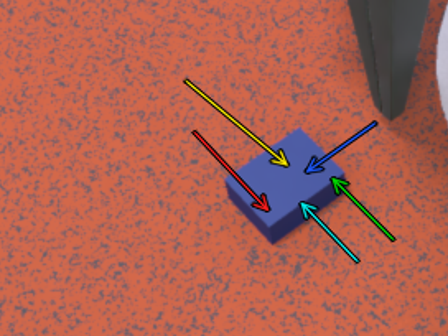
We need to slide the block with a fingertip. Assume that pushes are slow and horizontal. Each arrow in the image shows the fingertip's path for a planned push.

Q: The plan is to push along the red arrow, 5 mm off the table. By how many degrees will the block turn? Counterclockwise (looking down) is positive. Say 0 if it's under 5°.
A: 45
